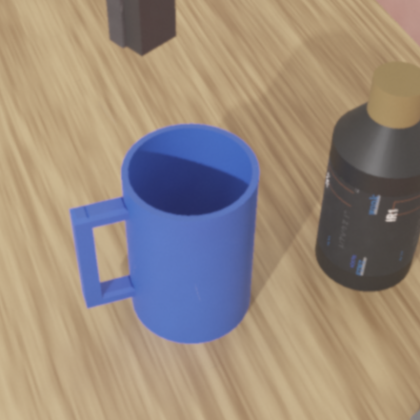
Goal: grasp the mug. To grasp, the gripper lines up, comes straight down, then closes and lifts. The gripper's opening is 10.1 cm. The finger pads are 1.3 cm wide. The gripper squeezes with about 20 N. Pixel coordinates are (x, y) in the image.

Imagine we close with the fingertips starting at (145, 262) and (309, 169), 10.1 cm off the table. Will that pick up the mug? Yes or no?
No
